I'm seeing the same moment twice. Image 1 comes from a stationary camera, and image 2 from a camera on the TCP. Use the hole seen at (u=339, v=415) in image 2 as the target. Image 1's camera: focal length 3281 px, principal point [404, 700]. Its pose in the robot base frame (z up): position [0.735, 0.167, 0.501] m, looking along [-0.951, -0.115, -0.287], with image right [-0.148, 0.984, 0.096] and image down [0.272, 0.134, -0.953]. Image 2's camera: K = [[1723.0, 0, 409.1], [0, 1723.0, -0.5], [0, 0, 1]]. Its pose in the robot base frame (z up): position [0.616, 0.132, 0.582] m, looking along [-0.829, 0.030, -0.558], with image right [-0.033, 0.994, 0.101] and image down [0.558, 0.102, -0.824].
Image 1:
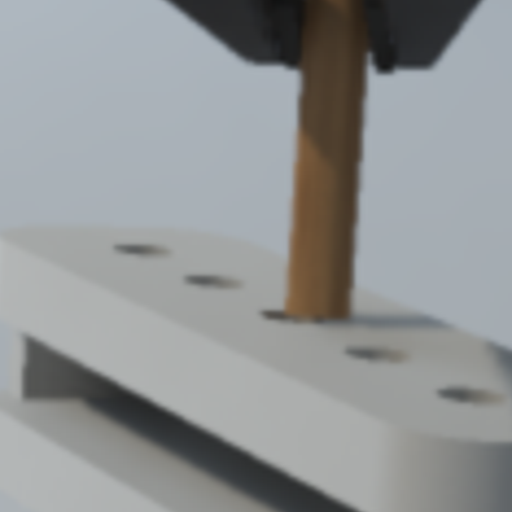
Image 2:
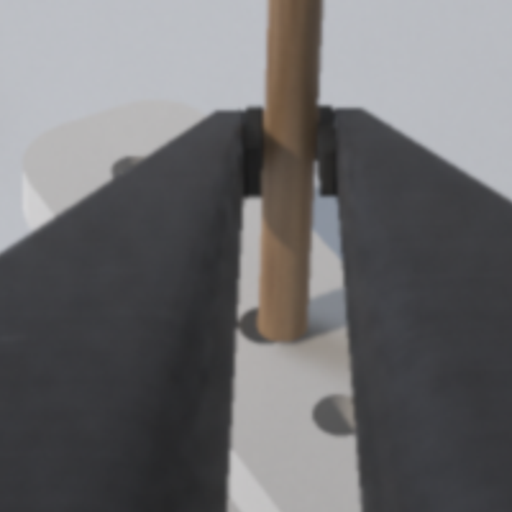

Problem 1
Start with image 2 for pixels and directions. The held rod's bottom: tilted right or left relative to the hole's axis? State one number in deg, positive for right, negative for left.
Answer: 2

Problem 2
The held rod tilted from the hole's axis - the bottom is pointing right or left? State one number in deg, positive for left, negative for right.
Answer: -2

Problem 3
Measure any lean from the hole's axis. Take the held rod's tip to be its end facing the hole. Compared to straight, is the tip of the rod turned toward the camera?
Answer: Yes

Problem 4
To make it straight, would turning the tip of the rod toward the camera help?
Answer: No

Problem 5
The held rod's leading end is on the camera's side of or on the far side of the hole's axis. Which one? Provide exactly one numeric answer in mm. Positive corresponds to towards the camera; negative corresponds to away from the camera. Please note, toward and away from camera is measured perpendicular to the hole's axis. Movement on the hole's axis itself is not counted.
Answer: -10.9

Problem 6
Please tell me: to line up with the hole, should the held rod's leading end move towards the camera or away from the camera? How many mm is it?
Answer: Towards, 10.9 mm
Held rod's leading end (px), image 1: [317, 314]
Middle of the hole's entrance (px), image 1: [379, 354]
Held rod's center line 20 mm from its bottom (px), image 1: [335, 49]
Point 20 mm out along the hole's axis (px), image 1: [406, 79]
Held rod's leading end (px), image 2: [282, 325]
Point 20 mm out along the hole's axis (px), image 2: [357, 262]
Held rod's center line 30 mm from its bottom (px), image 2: [292, 75]
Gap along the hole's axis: 0.4 mm
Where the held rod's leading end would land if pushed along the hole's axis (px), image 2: [282, 327]
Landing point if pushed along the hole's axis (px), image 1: [317, 319]

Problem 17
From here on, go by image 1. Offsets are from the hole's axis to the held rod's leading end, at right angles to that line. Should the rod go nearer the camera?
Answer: Yes
